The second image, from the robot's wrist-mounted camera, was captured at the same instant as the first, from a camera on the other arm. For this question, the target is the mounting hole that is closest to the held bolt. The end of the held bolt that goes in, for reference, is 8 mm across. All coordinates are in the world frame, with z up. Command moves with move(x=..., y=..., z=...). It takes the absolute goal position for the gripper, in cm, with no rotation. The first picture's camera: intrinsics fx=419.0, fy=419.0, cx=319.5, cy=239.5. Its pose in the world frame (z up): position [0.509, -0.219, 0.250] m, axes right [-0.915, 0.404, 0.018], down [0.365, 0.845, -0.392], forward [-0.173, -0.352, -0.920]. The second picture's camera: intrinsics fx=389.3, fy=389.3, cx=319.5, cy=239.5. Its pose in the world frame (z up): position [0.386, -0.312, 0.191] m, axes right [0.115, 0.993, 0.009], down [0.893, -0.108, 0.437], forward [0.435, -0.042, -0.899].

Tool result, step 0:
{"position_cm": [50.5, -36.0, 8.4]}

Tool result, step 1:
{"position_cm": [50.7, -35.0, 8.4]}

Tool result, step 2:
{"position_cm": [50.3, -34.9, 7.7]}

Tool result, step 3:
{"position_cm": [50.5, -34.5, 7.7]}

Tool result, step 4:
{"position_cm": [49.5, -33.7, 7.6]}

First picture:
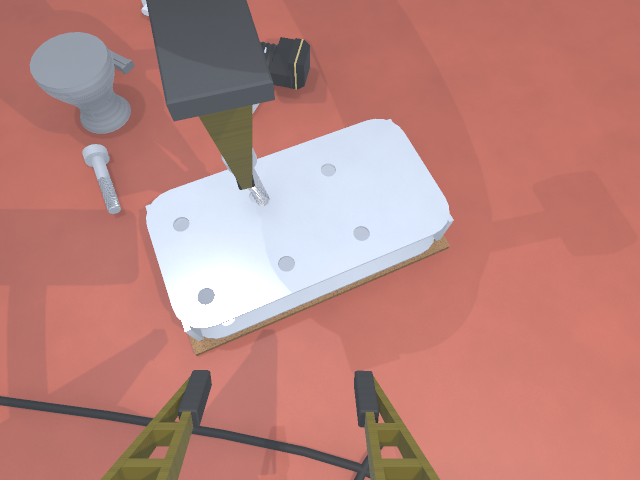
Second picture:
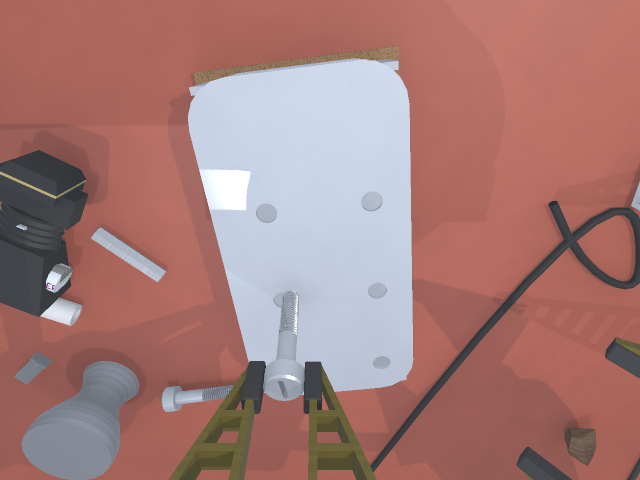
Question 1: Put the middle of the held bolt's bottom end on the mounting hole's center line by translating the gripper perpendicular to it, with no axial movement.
move(x=49.7, y=-34.1, z=7.6)

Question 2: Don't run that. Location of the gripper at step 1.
[50.7, -35.0, 8.4]
